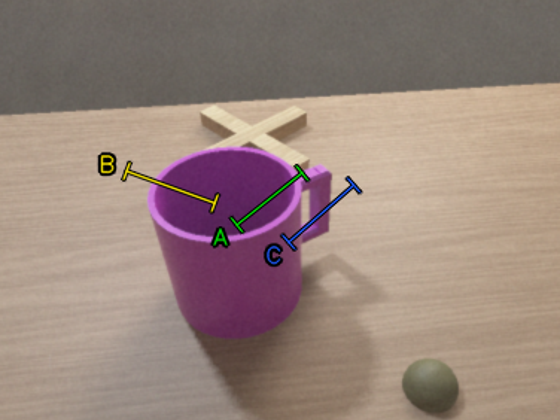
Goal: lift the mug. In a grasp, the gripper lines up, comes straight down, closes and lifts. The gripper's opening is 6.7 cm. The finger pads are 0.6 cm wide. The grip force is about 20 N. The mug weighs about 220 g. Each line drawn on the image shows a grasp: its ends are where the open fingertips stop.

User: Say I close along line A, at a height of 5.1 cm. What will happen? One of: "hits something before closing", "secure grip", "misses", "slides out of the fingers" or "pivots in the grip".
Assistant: secure grip
